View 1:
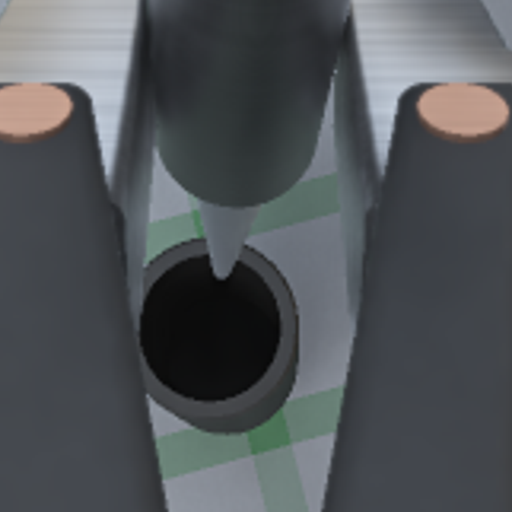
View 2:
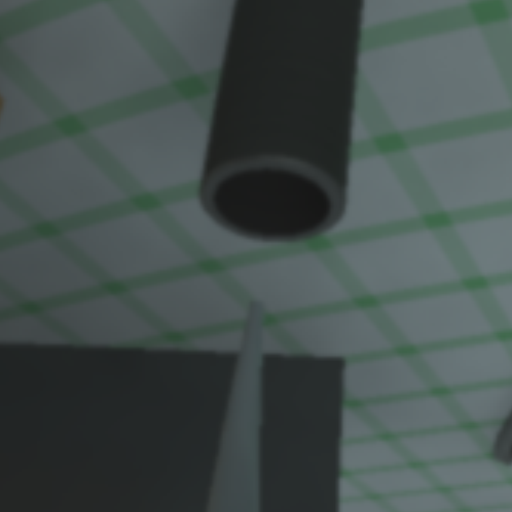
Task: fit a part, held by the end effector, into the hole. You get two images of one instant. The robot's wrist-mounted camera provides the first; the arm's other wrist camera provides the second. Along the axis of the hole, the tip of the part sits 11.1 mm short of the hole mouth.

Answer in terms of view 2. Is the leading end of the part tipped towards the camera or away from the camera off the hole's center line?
towards

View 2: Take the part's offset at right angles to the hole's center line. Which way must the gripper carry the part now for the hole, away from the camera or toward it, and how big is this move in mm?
Toward the camera, 4.5 mm.

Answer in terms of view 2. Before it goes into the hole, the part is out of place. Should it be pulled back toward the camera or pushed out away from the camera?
Pulled back

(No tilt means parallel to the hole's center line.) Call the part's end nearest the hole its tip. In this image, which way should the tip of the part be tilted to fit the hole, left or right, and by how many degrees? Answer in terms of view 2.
Left, 1.6 degrees

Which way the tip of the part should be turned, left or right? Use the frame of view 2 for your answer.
It should be turned to the left.
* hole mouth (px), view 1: (209, 327)
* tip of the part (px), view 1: (222, 270)
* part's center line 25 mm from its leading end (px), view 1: (230, 187)
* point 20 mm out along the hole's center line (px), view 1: (198, 305)
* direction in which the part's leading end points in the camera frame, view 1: [-0.04, 0.48, 0.88]
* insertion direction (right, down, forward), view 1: [0.03, 0.35, 0.93]
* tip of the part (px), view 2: (257, 302)
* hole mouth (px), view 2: (271, 204)
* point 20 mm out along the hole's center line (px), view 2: (256, 354)
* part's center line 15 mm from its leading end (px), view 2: (242, 426)
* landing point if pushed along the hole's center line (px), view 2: (265, 223)
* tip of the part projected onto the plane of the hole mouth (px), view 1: (226, 284)
